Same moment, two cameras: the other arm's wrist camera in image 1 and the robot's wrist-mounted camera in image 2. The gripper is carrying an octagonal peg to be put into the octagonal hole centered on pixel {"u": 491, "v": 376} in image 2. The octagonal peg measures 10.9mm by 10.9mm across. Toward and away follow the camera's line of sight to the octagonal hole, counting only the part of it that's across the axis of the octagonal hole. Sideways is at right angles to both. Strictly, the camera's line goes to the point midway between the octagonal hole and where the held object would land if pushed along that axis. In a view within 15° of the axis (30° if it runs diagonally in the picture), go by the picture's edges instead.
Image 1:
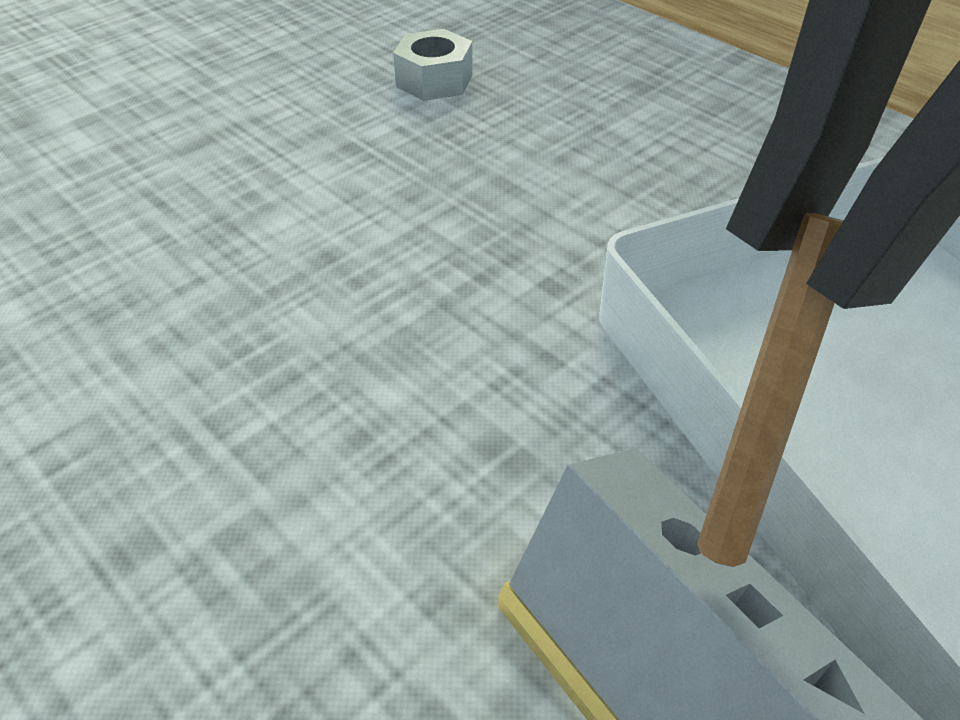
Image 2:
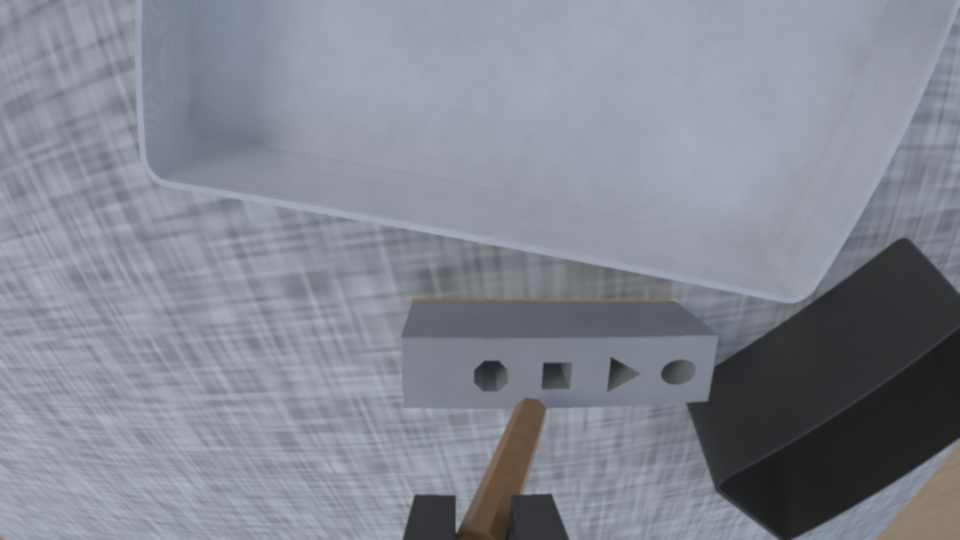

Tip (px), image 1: (720, 555)

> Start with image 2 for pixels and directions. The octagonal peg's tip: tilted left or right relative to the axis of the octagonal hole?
Right

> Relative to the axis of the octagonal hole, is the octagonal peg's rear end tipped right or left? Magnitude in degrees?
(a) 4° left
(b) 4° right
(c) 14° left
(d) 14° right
c

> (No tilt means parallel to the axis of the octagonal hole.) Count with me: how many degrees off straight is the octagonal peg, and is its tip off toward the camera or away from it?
7 degrees, away from the camera.

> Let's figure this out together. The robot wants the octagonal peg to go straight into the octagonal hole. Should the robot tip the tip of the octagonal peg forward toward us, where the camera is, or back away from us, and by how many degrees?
Forward toward us, 7 degrees.
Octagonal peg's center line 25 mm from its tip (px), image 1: (752, 460)
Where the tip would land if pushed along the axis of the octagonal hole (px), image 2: (527, 398)
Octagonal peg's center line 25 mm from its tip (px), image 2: (519, 442)
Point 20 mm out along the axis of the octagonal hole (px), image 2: (493, 400)
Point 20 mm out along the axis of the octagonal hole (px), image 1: (718, 479)

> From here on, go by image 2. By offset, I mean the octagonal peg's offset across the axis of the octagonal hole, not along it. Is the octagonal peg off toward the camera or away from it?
away
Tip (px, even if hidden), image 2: (531, 411)
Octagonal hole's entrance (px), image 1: (684, 536)
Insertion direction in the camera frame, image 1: [-0.32, 0.81, 0.50]
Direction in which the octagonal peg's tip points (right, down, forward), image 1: [-0.22, 0.93, 0.28]
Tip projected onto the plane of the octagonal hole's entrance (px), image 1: (701, 584)
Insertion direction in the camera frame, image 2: [-0.03, -0.22, 0.97]

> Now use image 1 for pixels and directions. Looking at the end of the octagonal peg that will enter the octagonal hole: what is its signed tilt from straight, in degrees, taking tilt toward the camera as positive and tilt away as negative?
9°

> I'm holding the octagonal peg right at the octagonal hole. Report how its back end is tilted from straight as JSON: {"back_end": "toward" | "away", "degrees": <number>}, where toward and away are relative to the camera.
{"back_end": "away", "degrees": 9}
